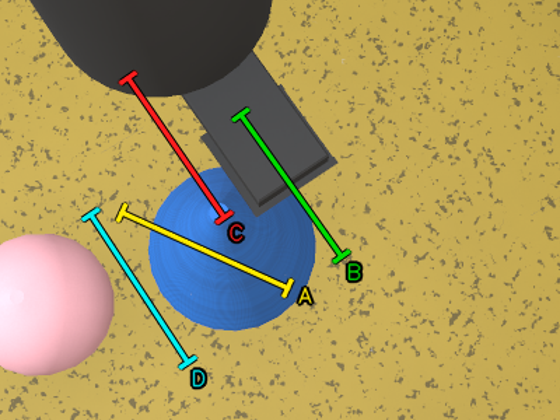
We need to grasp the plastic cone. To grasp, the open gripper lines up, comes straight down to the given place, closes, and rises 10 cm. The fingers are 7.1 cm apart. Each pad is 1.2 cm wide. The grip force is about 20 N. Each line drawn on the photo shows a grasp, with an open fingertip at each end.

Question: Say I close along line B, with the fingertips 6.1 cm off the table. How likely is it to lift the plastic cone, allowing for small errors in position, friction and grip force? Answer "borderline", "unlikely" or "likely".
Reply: unlikely
